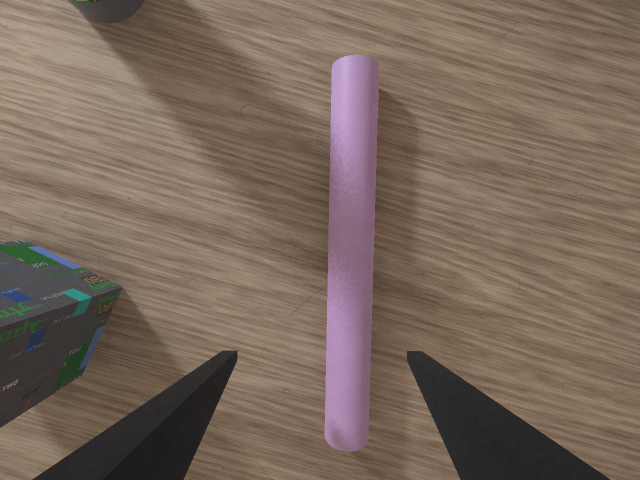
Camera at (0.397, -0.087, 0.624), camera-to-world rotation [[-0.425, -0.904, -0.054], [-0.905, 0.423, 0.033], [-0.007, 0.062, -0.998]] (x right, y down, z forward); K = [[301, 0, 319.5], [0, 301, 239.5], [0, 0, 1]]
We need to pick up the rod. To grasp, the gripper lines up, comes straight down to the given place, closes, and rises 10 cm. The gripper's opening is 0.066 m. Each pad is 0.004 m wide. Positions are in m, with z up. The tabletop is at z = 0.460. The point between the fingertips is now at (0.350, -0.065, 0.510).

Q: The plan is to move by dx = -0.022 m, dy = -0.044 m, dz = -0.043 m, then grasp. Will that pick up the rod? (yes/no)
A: no

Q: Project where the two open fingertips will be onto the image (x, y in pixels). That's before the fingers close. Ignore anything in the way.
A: (352, 320) and (477, 320)

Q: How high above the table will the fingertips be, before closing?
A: 0.006 m
